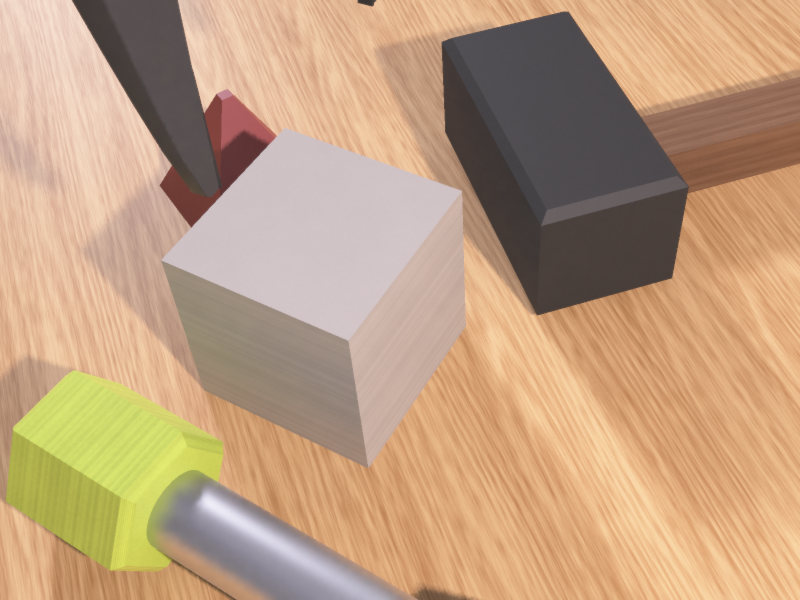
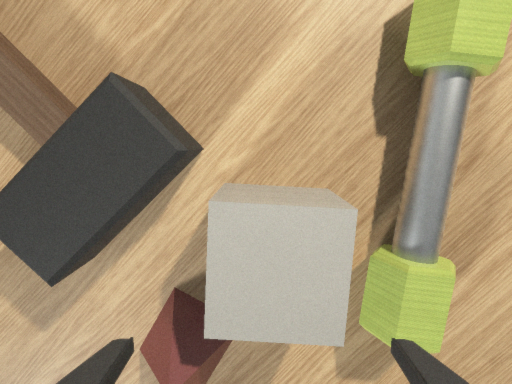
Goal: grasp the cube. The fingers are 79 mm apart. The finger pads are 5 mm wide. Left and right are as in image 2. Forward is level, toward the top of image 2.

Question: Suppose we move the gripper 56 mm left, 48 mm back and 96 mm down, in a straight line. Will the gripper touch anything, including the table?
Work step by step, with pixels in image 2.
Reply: Path of the gripper's tip: (261, 344) to (170, 321)
Height above the table: 106 mm to 10 mm
After 55 mm, a finger hits the cube at (294, 325).
Answer: Yes.

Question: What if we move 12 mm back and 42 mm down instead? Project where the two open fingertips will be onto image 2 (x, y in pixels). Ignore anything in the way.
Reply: (171, 311) and (351, 311)

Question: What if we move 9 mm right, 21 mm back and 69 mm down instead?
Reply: (203, 300) and (353, 300)
